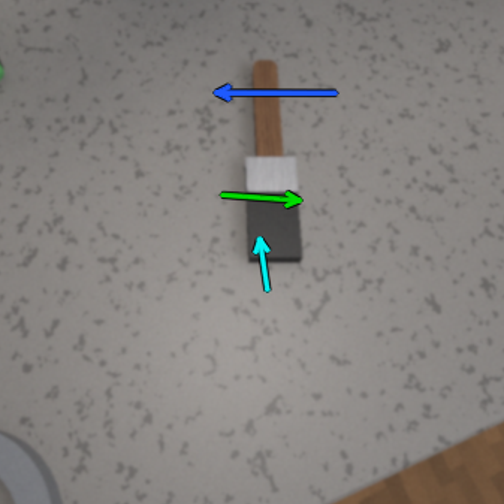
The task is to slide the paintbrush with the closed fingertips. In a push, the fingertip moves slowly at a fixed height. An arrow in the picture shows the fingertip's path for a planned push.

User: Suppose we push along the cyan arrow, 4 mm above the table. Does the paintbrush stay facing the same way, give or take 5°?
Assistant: Yes
